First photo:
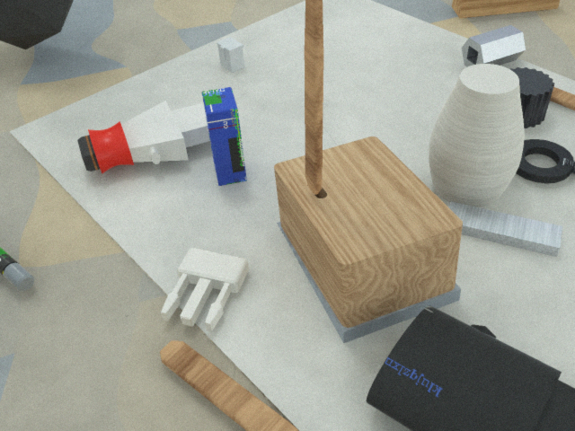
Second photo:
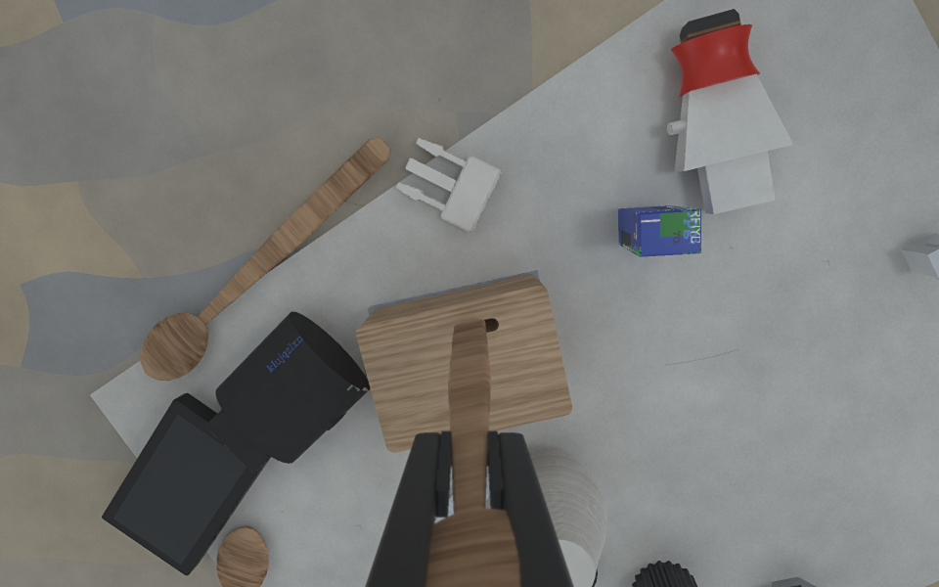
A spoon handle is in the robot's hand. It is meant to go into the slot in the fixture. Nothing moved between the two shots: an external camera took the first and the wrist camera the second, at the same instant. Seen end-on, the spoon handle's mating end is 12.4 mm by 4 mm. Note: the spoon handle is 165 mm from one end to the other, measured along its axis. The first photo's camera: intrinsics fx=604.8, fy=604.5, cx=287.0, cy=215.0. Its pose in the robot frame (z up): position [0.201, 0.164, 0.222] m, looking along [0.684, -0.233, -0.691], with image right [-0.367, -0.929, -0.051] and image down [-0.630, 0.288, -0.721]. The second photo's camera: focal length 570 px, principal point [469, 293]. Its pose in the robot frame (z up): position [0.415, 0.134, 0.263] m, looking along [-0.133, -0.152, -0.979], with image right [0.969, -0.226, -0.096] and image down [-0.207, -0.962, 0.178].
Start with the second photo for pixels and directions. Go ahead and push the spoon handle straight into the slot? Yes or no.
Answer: No. Swing the spoon handle's tail end 4 deg up in the image, pivoting on its leading end. Shift the spoon handle 4.8 mm right and 2.4 mm down in the image. Then guide it straight in.
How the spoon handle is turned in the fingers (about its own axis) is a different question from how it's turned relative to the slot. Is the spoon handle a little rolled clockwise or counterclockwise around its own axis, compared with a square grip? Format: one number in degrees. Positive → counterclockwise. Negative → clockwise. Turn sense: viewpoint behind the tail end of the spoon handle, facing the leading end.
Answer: +13
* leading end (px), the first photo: [313, 189]
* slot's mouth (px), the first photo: [317, 189]
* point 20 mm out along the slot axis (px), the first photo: [314, 151]
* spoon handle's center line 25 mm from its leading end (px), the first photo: [313, 139]
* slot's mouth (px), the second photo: [481, 327]
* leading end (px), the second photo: [469, 323]
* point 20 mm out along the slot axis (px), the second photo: [482, 339]
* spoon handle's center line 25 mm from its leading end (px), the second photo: [469, 342]
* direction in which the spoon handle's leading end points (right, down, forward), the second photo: [0.00, -0.22, 0.98]
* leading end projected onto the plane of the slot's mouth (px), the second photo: [469, 321]
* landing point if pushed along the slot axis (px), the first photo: [314, 196]
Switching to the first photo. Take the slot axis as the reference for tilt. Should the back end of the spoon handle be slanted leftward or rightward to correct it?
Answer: It should be slanted leftward.
